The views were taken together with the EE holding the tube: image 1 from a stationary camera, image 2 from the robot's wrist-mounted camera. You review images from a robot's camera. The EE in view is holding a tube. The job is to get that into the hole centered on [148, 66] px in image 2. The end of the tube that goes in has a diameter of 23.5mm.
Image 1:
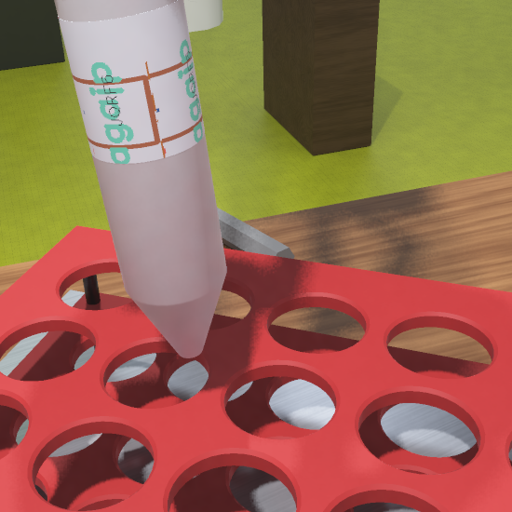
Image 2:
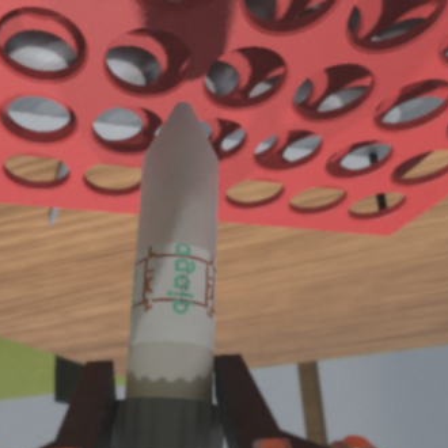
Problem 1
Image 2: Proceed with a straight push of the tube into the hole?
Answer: Not yet. Tilt the tube's tail end 6° to the right, pivoting on its tip. Move the tube 10.4 mm to the left and 6.5 mm nearer to the camera. Then guide it straight in.

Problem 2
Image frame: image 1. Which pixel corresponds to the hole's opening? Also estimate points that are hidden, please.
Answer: (156, 370)

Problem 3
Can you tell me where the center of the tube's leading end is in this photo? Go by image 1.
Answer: (190, 350)

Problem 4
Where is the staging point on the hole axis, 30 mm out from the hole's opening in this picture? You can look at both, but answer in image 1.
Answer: (144, 271)

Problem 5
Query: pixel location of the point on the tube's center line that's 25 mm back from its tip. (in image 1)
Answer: (172, 261)

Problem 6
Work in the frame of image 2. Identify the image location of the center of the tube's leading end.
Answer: (183, 108)

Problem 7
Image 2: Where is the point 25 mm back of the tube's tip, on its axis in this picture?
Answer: (179, 175)

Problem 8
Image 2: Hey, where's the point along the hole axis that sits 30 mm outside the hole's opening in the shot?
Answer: (151, 146)

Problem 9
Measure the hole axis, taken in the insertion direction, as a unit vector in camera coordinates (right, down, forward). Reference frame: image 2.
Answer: [-0.04, -0.96, 0.29]

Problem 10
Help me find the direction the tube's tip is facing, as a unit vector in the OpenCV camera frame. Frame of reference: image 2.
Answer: [0.05, -0.95, 0.30]

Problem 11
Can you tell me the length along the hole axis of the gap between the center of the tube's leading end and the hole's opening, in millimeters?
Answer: 11.5

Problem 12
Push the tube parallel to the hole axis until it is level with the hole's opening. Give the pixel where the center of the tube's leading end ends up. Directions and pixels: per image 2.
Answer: (181, 78)

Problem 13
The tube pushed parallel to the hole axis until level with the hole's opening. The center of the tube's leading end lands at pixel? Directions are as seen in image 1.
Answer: (193, 387)
